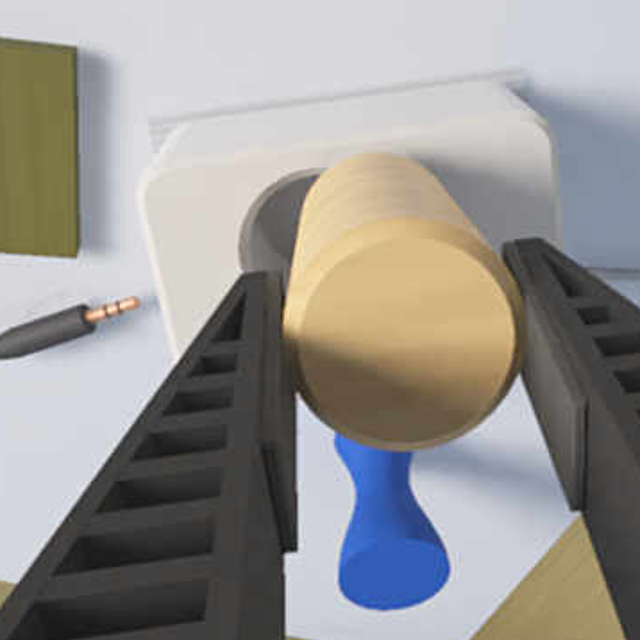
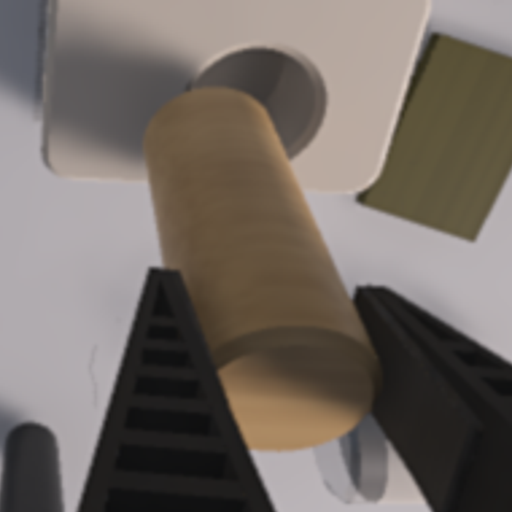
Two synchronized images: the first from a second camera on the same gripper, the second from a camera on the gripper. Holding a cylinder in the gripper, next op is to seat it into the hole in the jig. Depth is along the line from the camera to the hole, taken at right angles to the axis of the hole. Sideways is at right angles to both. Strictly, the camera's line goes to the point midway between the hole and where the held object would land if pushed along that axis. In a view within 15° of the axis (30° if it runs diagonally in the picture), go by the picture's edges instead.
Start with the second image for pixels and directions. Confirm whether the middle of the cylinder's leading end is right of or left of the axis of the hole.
left
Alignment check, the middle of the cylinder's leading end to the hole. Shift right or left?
right
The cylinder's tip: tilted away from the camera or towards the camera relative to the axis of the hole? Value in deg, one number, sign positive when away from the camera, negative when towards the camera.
-6
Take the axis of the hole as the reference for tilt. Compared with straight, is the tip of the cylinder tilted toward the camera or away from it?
The tip is tilted 6° toward the camera.
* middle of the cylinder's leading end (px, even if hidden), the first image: (377, 225)
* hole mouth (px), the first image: (324, 249)
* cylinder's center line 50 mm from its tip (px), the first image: (393, 289)
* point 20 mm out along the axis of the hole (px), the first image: (325, 285)
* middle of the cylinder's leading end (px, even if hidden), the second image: (205, 137)
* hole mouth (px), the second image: (251, 111)
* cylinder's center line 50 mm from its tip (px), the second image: (250, 286)
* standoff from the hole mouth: 5.3 mm
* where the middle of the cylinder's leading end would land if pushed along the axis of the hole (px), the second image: (201, 128)
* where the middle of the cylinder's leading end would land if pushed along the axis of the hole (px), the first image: (375, 217)
